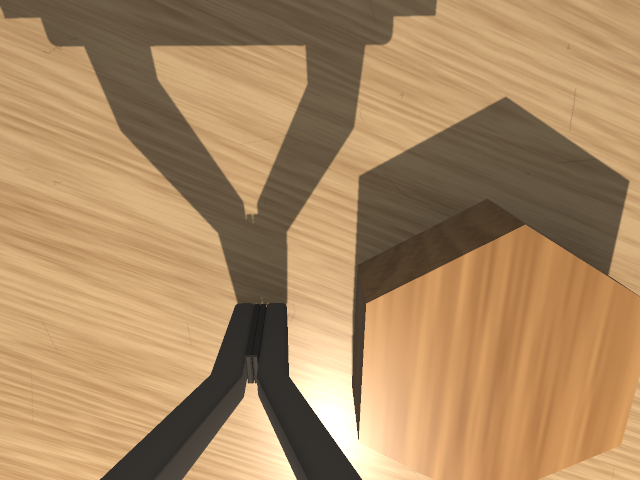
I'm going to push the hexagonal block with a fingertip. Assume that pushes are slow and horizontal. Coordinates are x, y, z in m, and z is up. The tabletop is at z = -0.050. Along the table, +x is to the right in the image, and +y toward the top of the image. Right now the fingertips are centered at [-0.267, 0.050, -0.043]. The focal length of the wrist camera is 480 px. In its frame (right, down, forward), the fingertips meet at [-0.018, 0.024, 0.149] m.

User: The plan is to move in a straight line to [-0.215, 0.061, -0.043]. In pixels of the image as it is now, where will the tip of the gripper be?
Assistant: [431, 283]

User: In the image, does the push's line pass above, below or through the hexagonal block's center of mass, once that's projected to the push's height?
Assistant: Above it

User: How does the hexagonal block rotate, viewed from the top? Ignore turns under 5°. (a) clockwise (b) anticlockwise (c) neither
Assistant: a
